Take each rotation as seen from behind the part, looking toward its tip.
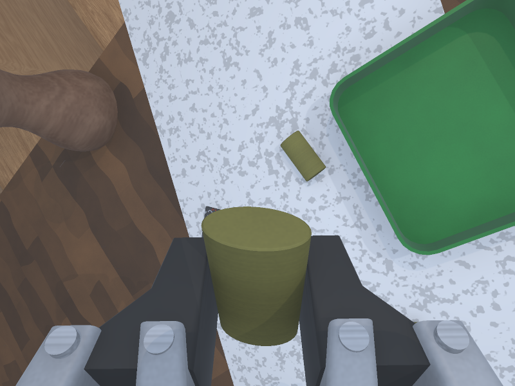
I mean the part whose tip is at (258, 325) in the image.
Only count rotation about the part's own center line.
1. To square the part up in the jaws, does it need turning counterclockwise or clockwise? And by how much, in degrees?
counterclockwise, 9 deg
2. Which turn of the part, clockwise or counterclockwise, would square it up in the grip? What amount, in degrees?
counterclockwise, 9 deg
